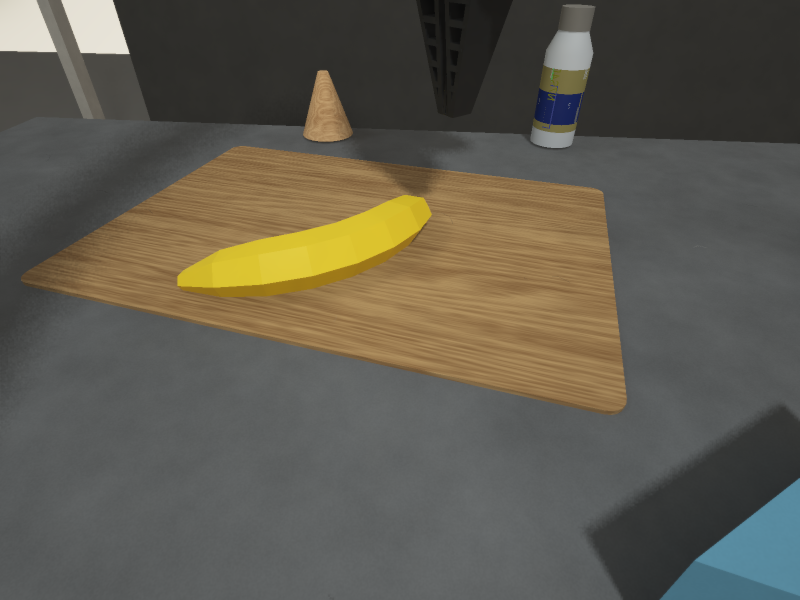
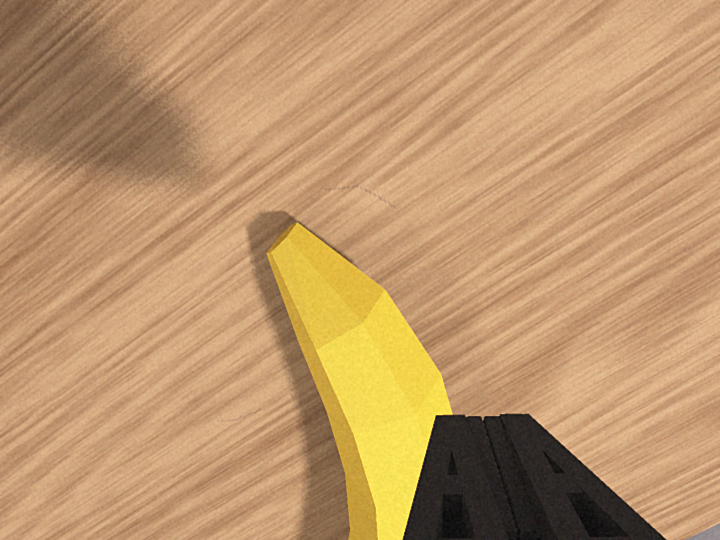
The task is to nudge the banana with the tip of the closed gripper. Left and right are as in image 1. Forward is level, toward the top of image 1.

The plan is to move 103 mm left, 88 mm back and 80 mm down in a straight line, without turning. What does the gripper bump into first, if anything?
The banana
